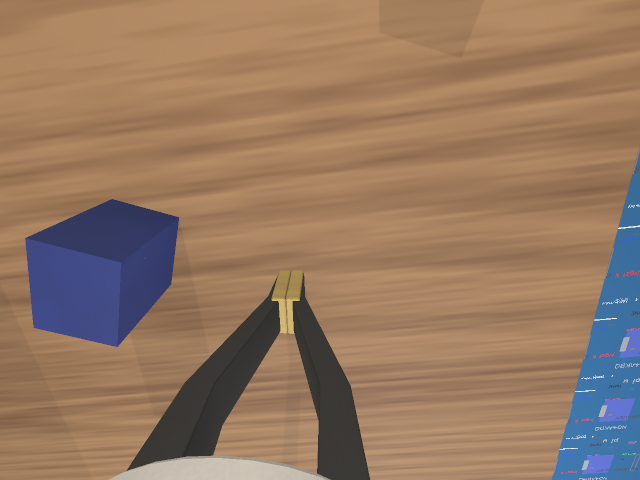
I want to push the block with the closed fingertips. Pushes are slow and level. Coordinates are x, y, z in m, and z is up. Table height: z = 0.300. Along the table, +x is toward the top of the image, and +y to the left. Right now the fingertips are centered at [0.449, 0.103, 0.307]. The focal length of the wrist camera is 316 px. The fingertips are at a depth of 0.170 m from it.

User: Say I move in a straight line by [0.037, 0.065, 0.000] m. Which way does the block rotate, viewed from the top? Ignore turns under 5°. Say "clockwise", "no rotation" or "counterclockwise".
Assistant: counterclockwise

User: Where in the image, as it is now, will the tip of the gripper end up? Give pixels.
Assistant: [158, 221]

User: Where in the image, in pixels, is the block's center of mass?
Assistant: [114, 266]

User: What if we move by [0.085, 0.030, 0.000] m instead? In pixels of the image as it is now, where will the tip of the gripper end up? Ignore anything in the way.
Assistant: [214, 117]

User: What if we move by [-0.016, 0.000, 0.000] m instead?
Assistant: [293, 311]
